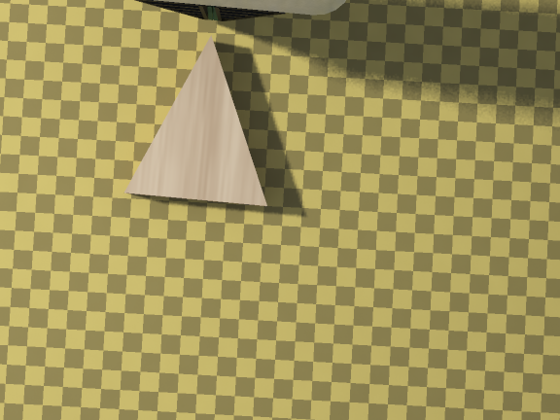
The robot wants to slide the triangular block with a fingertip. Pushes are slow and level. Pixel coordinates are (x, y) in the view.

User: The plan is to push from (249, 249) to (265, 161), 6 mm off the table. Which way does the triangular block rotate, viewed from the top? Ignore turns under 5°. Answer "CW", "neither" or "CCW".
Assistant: CCW
